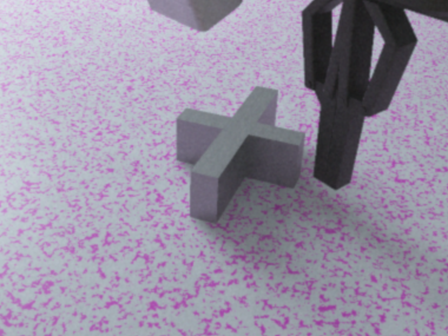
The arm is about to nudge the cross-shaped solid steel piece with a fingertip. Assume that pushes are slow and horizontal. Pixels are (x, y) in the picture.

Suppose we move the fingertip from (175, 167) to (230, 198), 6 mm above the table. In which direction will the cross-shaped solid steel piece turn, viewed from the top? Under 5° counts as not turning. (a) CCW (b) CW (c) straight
a
